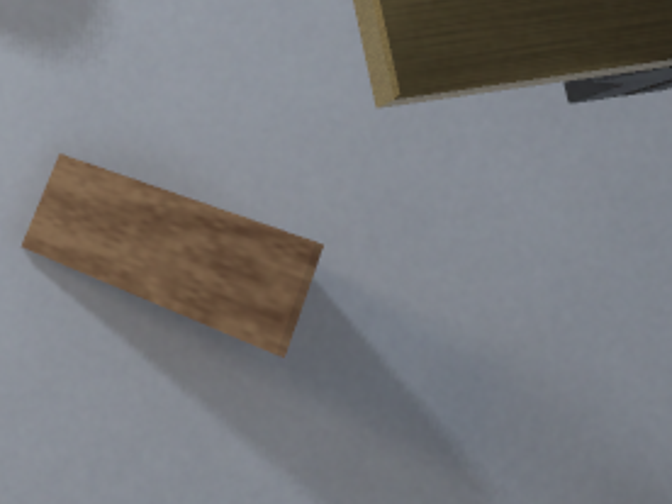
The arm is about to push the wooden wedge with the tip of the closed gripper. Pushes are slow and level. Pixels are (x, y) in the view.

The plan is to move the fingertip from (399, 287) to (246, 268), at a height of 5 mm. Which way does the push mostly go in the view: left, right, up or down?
left

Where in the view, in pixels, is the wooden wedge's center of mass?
(192, 260)

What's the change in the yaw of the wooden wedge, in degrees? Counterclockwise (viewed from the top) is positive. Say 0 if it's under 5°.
0
